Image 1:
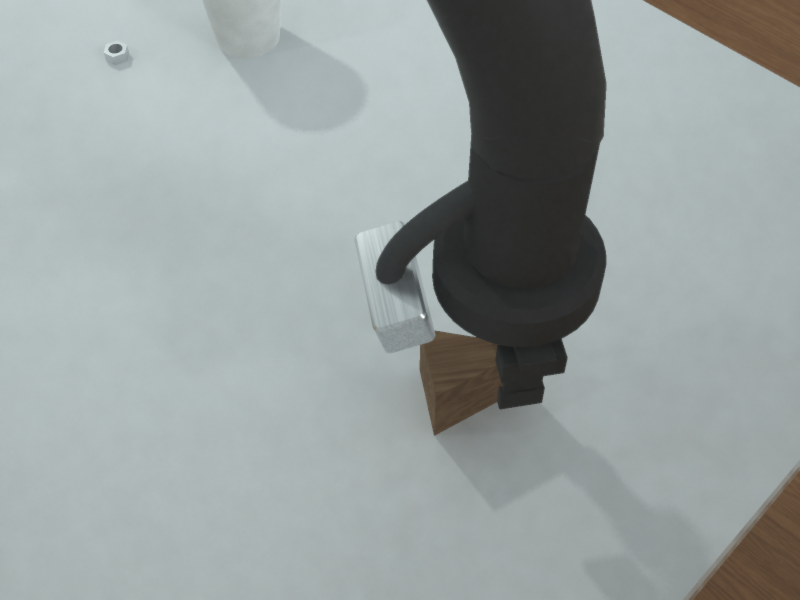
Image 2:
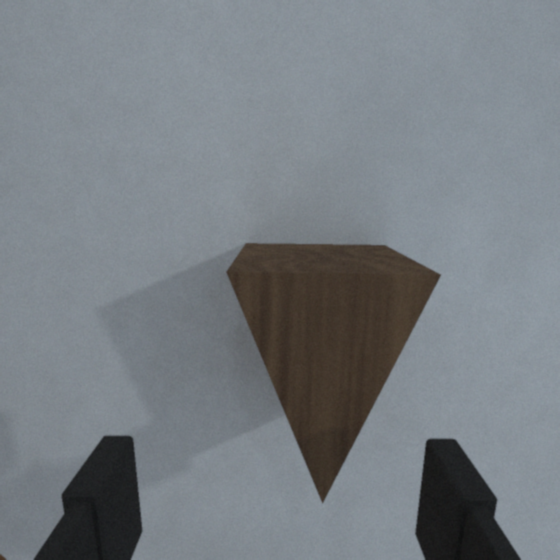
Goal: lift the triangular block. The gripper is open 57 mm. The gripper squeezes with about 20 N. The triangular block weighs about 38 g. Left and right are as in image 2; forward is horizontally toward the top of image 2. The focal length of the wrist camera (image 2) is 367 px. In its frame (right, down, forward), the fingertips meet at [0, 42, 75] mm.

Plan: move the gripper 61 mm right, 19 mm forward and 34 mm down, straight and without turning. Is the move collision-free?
No

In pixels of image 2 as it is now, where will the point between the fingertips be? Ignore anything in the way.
[499, 336]

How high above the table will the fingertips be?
26 mm

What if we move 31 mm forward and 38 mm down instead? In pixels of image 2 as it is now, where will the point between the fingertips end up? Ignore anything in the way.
[279, 290]

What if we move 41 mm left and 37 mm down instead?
[143, 389]

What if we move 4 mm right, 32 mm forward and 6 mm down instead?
[298, 327]

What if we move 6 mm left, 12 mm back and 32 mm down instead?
[260, 435]

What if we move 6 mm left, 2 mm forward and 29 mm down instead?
[259, 399]

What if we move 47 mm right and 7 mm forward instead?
[518, 457]

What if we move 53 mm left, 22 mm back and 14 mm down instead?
[71, 514]
